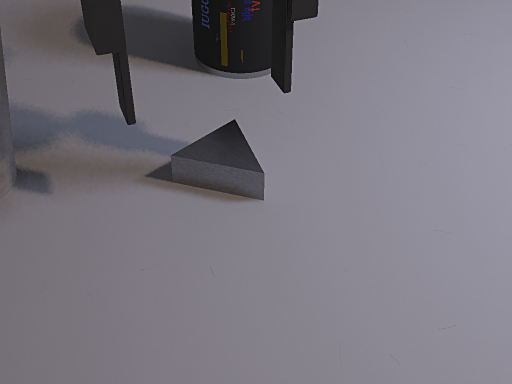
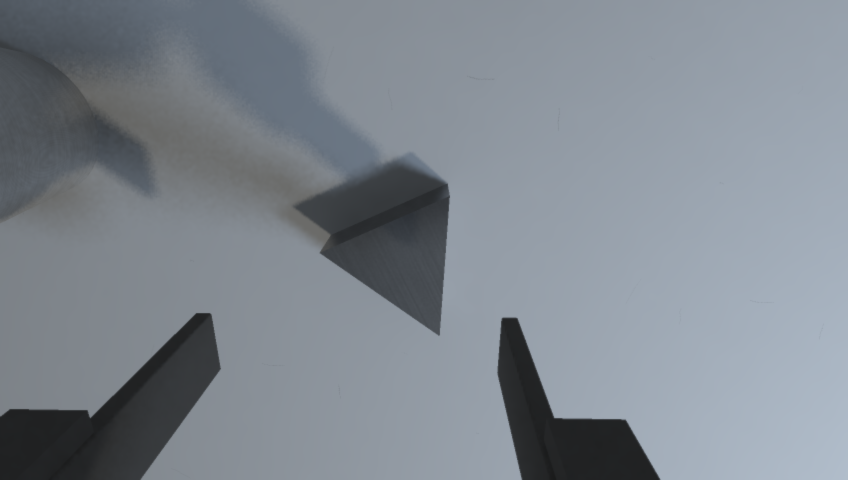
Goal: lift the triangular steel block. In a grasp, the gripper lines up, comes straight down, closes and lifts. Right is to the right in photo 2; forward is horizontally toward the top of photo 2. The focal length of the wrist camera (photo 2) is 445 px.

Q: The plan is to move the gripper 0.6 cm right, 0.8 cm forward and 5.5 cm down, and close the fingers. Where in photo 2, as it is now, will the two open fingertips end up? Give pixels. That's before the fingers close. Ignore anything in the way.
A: (288, 250) and (494, 253)

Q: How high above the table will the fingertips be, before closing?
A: 0.9 cm

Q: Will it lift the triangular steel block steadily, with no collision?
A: Yes.

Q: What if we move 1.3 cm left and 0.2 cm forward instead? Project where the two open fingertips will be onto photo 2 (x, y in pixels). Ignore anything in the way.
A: (174, 332) and (456, 337)
